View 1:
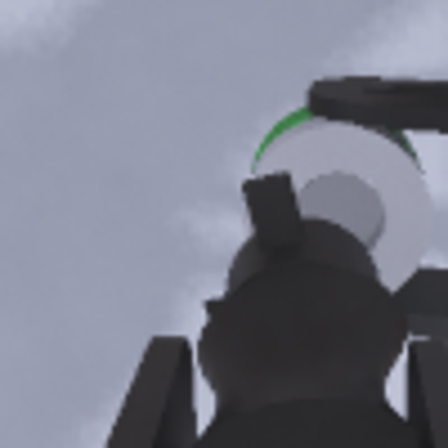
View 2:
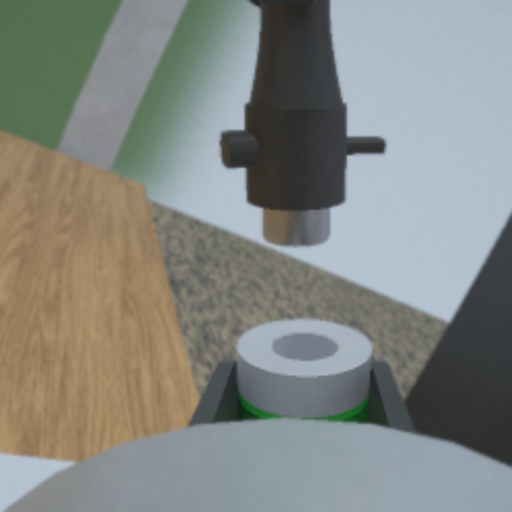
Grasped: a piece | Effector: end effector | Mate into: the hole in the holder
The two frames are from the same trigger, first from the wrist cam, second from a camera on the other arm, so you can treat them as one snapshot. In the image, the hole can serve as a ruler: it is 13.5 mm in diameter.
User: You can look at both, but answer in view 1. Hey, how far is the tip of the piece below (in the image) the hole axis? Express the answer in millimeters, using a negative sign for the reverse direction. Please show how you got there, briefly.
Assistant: Tip at [303, 272], hole at [337, 219]
Gap along the axis ≈ 21.1 mm
Pushed straight in, it lands at [305, 232]
Its miss has a component of 13.2 px down in the image
Scale that way ≈ 6.73 px/mm
Offset = 13.2 / 6.73 = 2.0 mm
So: 2.0
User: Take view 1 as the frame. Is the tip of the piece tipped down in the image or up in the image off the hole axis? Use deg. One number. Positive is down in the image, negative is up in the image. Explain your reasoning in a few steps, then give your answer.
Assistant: Tip at [303, 272]
50 mm back along its center line: [299, 423]
If it were straight, that would be at [298, 411]
The difference has a component of 12.2 px down in the image
At about 9.47 px/mm, that's 12.2 / 9.47 = 1.3 mm
Its tail end leans asin(1.3 / 50) = 1° that way, so its tip points up in the image
So: -1
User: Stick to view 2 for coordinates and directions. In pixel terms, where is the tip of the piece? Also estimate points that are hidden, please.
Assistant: [296, 237]
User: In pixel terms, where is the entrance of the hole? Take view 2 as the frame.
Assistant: [304, 345]
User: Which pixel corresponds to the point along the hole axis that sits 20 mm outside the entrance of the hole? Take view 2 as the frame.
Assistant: [307, 250]
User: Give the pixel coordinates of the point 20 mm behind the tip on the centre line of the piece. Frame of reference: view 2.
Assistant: [295, 137]
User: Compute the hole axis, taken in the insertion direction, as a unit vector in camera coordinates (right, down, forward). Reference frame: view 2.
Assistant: [-0.02, 0.91, 0.41]
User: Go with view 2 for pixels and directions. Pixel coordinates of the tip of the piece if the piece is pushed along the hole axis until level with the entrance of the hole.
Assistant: [294, 335]
